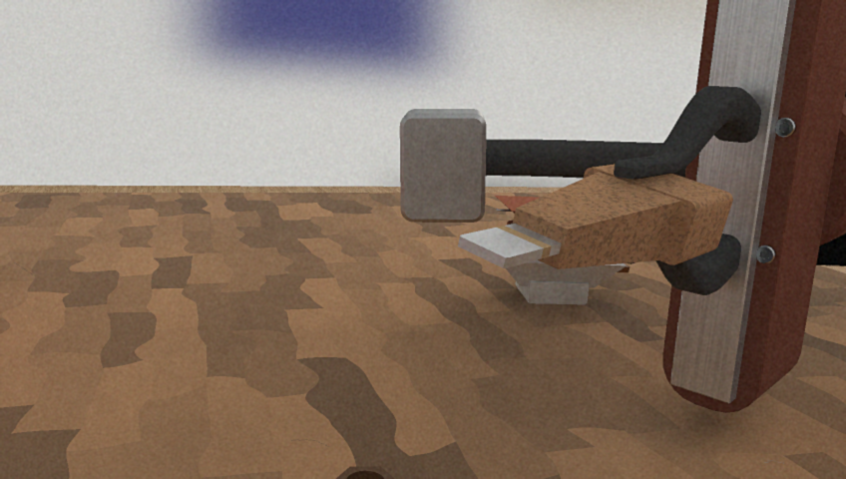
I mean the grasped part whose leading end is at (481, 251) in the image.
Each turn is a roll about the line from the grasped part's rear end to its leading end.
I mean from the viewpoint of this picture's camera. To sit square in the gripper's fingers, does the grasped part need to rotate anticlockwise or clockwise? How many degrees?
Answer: 10° anticlockwise
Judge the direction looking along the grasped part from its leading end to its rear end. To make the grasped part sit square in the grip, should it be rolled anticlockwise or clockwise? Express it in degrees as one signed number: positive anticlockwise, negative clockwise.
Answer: 10
